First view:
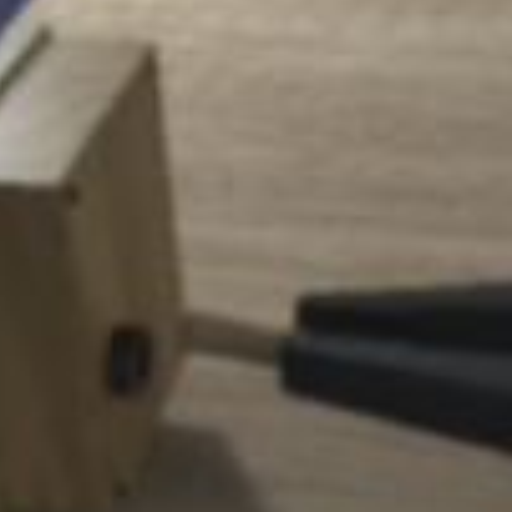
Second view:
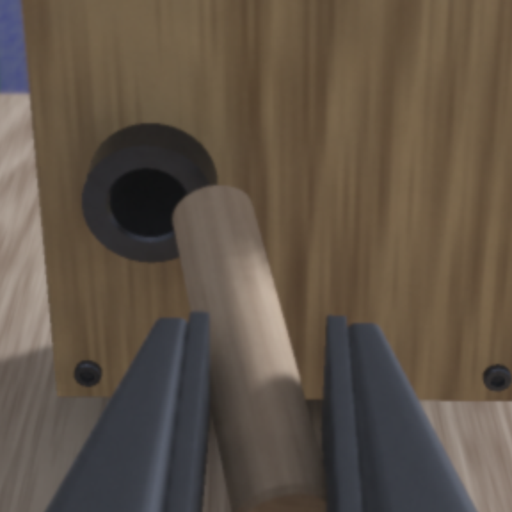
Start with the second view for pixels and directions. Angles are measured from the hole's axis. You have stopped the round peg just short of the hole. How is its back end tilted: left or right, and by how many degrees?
Right, 15°

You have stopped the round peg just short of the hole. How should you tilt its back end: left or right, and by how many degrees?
Left, 15°

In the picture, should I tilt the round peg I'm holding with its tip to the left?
No

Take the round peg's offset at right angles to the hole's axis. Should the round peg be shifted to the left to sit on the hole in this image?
Yes

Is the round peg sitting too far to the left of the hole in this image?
No

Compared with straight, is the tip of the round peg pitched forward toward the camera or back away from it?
The tip is pitched forward toward the camera.

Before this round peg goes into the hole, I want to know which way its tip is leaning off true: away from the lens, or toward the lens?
Toward the lens

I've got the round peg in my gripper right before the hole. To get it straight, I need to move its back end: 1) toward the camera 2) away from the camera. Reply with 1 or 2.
1

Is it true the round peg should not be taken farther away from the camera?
No

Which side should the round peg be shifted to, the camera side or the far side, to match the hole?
The far side, 6 mm.
